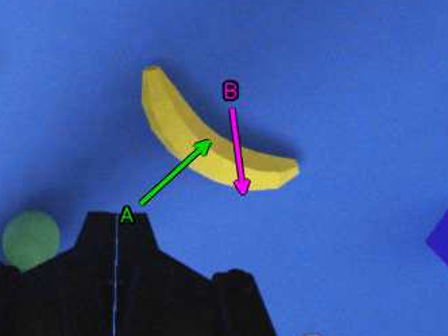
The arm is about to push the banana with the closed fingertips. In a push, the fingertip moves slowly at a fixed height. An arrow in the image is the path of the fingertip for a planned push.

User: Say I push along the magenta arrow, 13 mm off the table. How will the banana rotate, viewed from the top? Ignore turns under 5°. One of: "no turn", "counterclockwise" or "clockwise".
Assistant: clockwise
